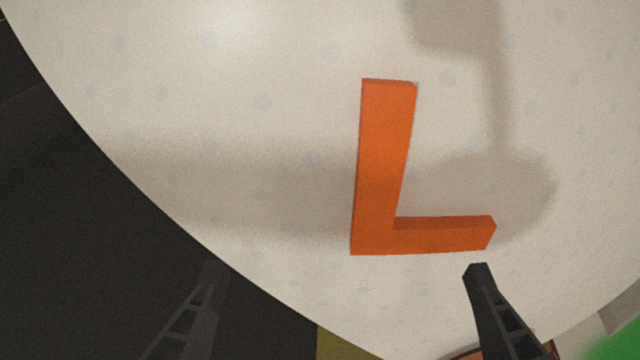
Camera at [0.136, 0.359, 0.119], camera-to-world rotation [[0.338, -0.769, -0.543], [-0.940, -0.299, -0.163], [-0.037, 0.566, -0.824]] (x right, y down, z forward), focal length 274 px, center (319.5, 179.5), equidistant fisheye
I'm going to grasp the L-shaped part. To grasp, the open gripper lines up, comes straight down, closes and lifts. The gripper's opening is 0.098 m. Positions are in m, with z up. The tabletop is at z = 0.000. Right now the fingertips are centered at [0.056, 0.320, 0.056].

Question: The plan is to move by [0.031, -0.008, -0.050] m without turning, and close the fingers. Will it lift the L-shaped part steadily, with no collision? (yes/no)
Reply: yes

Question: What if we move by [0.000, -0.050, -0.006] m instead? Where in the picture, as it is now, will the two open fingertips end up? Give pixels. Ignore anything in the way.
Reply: [344, 287] and [522, 273]

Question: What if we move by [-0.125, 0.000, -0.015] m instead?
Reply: [220, 335] and [345, 345]

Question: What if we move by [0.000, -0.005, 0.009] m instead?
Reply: [236, 289] and [478, 287]

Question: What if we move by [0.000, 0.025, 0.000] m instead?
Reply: [173, 249] and [419, 261]
